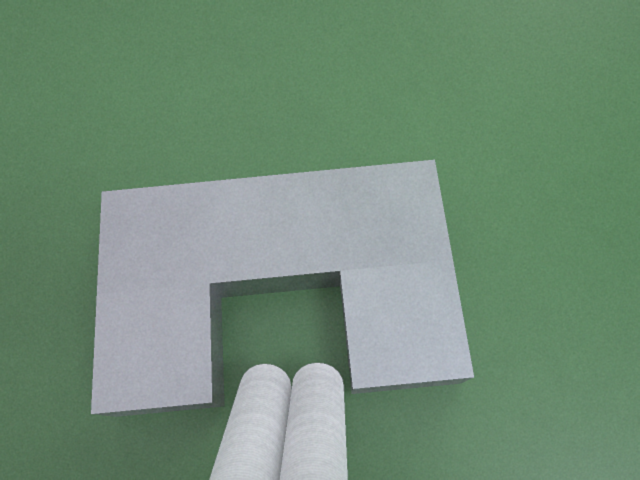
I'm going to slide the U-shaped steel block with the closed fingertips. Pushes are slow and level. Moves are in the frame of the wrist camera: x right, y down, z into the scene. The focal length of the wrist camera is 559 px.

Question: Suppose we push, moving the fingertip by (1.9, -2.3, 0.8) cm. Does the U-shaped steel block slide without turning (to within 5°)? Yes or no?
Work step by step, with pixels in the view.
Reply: The push goes from (292, 411) to (375, 300).
In the view, it goes mostly up.
The center of mass is at (277, 274).
The push's line passes right of the center of mass.
Pushing up, right of the center of mass, turns it counterclockwise.
Answer: No

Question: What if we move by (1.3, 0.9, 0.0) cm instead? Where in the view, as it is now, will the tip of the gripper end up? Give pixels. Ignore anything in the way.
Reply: (354, 454)
